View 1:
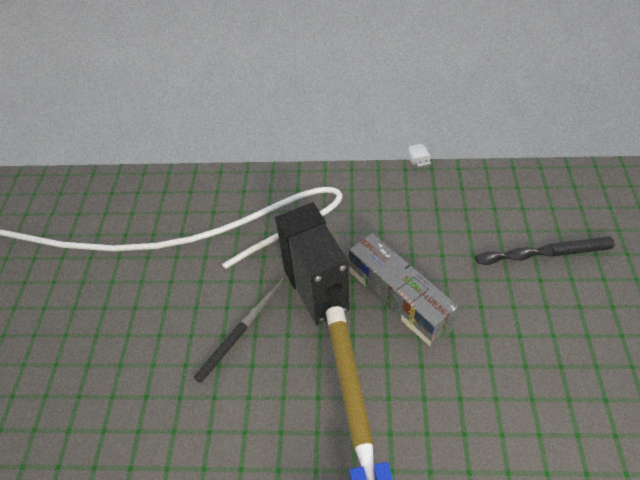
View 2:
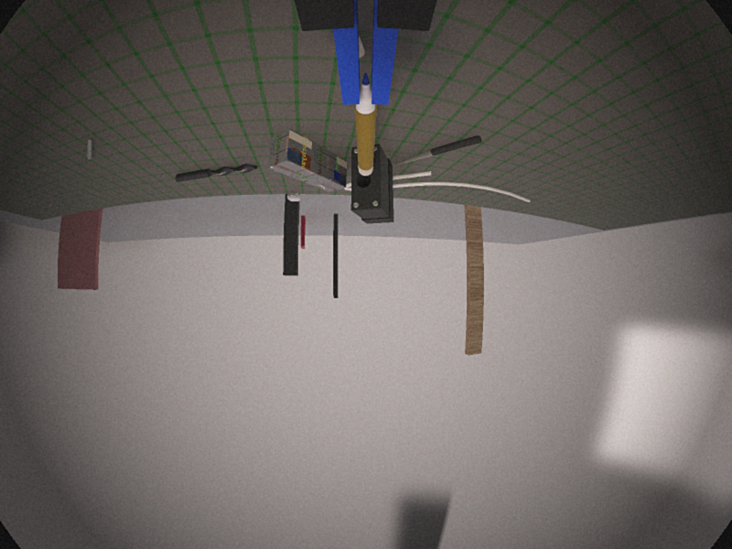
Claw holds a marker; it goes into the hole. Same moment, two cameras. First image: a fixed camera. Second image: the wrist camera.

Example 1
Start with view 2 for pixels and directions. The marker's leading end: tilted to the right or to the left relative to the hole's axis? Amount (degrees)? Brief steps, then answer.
Leading end at [365, 169]
50 mm back along its center line: [365, 146]
If it were straight, that would be at [348, 147]
The difference has a component of 16.2 px to the right
At about 1.17 px/mm, that's 16.2 / 1.17 = 13.8 mm
Its rear end leans asin(13.8 / 50) = 16° that way, so its leading end points to the left
So: Left, 16°
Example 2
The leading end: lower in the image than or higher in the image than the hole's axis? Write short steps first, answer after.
Leading end at [365, 169], hole at [363, 180]
Gap along the axis ≈ 13.3 mm
Pushed straight in, it lands at [369, 174]
Its miss has a component of 6.1 px toward the top of the picture
Scale that way ≈ 0.88 px/mm
Offset = 6.1 / 0.88 = 6.9 mm
So: Higher
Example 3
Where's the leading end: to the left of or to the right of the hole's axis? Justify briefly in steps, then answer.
Leading end at [365, 169], hole at [363, 180]
Gap along the axis ≈ 13.3 mm
Pushed straight in, it lands at [369, 174]
Its miss has a component of 5.6 px to the right
Scale that way ≈ 0.94 px/mm
Offset = 5.6 / 0.94 = 6.0 mm
So: Right
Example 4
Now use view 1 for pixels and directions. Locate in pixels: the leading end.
[334, 310]
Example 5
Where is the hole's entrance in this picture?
[333, 289]
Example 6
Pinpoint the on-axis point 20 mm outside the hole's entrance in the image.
[345, 309]
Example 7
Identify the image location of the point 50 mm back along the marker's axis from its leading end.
[346, 368]
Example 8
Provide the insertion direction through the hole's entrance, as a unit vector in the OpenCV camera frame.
[-0.43, -0.70, 0.57]
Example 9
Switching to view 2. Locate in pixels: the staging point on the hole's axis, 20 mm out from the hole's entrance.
[357, 174]
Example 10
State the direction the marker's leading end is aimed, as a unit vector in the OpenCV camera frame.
[0.00, 0.00, 1.00]
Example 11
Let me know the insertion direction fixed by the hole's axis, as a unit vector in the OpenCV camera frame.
[0.28, 0.01, 0.96]
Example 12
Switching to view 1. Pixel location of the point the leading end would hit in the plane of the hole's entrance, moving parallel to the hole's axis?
[327, 297]
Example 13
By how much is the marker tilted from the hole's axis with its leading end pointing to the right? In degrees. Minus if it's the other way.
15
